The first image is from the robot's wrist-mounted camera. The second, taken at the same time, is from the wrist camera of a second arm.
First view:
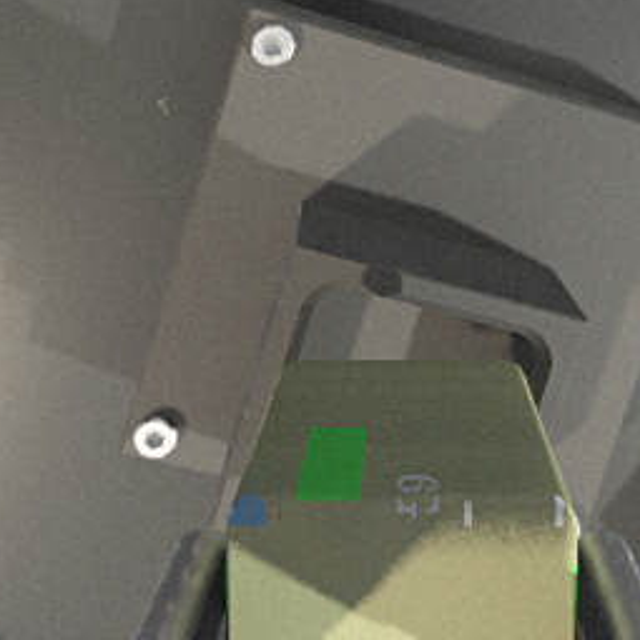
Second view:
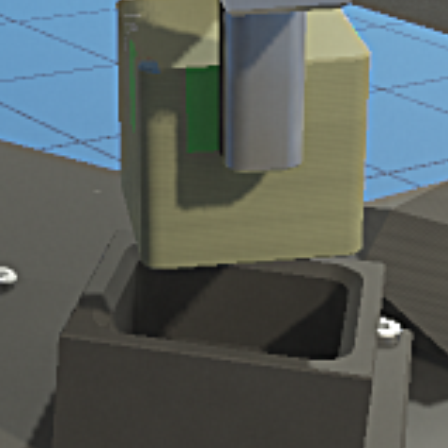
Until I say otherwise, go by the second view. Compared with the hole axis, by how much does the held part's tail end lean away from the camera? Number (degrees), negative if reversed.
-6
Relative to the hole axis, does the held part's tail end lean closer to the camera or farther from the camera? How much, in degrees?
closer, 6°
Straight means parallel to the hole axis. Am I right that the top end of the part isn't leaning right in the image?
Yes
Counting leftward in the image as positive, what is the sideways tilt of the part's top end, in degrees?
5°
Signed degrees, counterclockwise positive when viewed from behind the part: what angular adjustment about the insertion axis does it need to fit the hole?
-17
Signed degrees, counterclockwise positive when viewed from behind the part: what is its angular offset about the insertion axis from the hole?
+17
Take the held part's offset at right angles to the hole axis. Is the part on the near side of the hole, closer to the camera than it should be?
Yes
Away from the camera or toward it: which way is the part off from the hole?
toward
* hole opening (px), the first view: (400, 425)
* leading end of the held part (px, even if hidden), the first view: (401, 480)
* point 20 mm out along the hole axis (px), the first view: (415, 525)
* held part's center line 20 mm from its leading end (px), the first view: (401, 594)
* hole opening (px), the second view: (232, 296)
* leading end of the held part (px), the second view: (235, 215)
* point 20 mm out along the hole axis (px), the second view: (245, 169)
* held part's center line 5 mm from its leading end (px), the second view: (236, 184)
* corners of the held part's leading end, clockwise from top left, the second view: (121, 179), (315, 166), (361, 255), (146, 270)
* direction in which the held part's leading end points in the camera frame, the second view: [0.04, 0.89, 0.46]
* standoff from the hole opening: 0.0133 m
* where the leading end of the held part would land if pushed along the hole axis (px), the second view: (227, 298)
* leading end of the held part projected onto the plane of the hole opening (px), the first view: (393, 418)
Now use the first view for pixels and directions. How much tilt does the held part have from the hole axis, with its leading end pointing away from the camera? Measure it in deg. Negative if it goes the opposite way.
6
